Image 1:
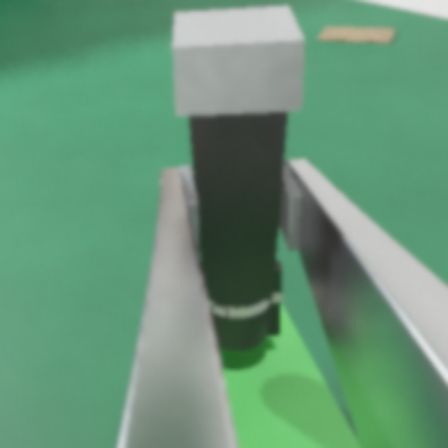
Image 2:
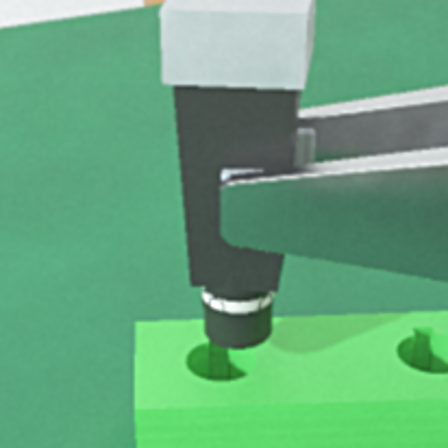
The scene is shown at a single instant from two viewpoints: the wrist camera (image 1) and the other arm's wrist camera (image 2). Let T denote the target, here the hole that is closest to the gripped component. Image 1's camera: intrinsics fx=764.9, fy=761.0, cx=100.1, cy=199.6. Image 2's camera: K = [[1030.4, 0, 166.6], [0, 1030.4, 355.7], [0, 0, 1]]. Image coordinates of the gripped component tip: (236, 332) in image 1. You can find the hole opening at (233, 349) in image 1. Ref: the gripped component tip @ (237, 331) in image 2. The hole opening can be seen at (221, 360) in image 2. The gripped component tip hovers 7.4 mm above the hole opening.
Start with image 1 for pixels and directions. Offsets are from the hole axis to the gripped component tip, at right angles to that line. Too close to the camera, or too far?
Too close.

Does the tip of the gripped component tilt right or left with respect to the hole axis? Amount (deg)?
0°

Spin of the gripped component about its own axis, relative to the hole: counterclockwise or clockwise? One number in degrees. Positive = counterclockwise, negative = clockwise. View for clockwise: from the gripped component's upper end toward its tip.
-12
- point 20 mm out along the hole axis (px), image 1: (232, 276)
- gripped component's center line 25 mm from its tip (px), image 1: (235, 235)
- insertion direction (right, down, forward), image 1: [0.08, 0.89, 0.45]
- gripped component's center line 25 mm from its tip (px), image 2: (238, 224)
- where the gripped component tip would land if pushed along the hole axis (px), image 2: (237, 360)
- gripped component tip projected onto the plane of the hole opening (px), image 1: (236, 358)
